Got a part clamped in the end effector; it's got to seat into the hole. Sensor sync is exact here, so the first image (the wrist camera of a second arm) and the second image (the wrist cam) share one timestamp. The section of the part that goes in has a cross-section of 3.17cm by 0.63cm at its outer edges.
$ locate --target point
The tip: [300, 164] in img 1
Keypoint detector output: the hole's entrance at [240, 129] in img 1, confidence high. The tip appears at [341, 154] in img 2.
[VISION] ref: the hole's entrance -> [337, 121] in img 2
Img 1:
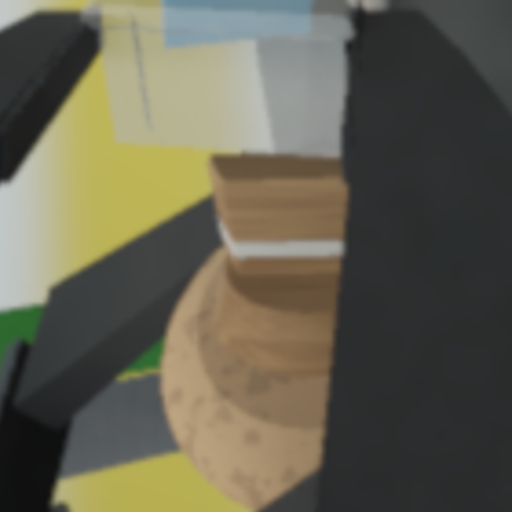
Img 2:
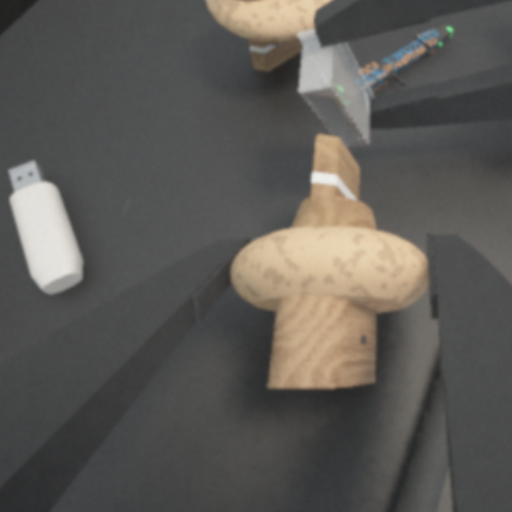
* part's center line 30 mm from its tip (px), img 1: [324, 301]
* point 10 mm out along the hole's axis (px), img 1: [246, 181]
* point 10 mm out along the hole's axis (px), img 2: [336, 148]
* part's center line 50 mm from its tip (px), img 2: [331, 316]
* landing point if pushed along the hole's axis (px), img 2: [341, 135]
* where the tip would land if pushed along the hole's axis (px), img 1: [297, 125]

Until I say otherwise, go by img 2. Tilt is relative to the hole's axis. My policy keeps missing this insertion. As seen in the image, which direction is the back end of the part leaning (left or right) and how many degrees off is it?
Left, 2 degrees

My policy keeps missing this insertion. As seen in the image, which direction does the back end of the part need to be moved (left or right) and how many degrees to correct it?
Right, 2 degrees

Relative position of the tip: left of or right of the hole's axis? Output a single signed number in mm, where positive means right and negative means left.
+1.6

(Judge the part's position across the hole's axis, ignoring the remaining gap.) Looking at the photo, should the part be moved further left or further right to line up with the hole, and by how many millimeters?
Further left, 1.6 mm

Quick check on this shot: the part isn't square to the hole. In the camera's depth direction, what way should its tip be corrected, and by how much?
Away from the camera, 4°

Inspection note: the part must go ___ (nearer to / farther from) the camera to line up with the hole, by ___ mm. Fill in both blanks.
Nearer to, 8.5 mm

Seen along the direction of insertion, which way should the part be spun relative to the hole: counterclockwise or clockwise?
It should be spun counterclockwise.

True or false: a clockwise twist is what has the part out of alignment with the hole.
True

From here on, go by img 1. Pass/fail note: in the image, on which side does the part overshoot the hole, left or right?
Right

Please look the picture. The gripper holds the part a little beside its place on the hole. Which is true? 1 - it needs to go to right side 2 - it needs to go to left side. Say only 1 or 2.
2
